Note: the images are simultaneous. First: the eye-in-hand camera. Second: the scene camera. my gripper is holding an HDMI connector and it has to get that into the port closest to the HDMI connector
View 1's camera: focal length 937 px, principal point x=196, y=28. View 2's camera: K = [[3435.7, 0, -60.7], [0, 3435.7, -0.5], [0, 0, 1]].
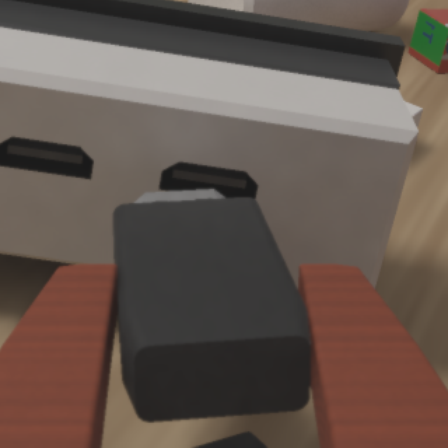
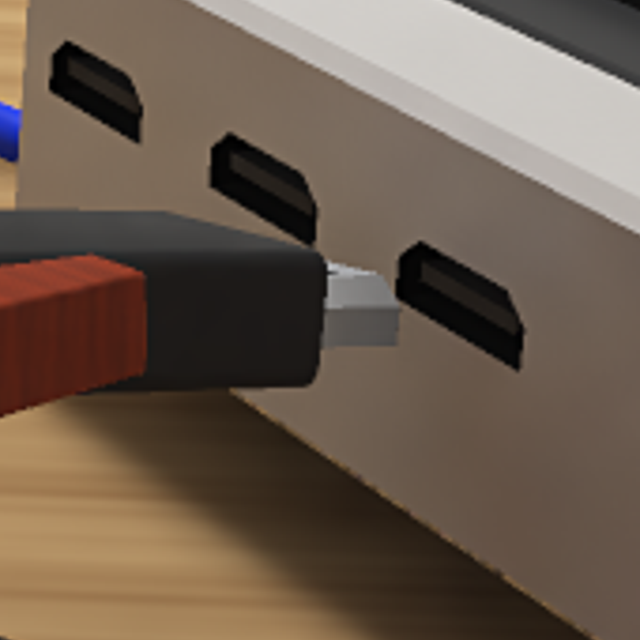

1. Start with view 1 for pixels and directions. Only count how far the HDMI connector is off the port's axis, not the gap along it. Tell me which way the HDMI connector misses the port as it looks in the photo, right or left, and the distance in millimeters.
Left, 4.4 millimeters

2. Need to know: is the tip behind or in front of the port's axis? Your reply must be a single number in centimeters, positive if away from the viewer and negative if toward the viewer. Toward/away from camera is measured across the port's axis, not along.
-0.05

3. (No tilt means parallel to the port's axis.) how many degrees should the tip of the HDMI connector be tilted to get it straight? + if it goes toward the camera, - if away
+8.3°

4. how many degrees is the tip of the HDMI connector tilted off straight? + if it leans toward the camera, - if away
-8.3°

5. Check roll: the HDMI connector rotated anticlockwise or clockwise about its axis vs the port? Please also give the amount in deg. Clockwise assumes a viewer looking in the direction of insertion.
9.6° anticlockwise

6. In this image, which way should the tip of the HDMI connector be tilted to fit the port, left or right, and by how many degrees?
Right, 6.5 degrees

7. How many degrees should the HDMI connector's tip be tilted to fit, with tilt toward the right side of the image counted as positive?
6.5°
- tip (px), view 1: x=179, y=205
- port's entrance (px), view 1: x=209, y=181
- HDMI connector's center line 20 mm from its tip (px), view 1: x=195, y=268
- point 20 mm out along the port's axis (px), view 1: x=211, y=258
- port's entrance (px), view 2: x=459, y=299
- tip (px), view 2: x=334, y=295
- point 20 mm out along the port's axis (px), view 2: x=218, y=338
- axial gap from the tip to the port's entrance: 0.75 cm
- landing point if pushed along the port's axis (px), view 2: x=421, y=281
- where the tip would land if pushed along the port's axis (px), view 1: x=180, y=178

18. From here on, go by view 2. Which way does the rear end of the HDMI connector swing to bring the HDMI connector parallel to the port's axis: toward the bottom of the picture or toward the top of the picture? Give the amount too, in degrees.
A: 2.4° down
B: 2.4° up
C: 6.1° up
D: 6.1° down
D

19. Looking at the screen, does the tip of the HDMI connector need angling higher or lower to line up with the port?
Higher

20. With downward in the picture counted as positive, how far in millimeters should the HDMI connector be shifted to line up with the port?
+1.7 mm

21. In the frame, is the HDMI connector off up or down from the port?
up
